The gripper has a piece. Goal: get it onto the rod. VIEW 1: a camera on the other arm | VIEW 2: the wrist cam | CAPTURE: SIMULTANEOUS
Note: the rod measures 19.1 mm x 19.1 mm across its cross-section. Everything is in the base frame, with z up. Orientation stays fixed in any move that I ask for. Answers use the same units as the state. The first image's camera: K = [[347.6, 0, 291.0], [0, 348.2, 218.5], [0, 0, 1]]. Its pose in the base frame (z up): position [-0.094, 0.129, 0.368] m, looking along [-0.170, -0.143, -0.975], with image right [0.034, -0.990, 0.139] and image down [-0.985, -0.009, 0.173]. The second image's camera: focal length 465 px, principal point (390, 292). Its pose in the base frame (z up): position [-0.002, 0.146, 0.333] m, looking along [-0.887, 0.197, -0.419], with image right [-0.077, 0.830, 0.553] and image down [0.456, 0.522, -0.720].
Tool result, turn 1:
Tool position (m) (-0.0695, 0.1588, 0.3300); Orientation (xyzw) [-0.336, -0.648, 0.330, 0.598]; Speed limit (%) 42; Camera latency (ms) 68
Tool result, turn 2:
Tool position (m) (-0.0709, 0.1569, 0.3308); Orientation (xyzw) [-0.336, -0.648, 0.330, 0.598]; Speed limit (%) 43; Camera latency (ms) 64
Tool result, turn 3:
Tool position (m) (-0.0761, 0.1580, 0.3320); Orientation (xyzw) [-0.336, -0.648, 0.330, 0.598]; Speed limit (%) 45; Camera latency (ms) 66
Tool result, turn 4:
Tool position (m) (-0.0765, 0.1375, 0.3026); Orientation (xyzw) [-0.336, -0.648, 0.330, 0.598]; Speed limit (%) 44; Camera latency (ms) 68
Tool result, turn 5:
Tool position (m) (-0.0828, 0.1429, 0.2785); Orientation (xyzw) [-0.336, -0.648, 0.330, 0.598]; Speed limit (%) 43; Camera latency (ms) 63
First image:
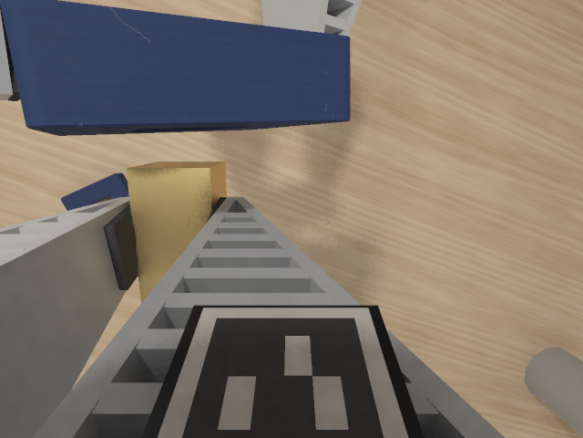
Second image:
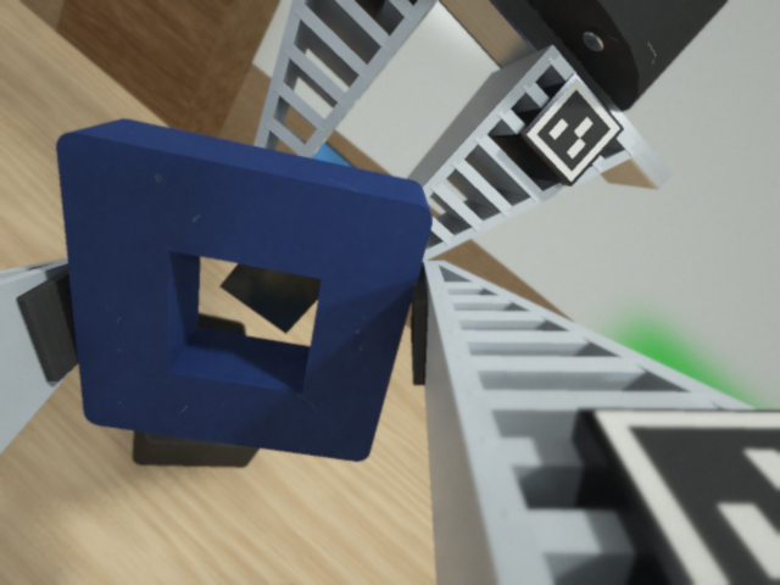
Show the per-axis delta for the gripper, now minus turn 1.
(-0.0133, -0.0159, -0.0515)
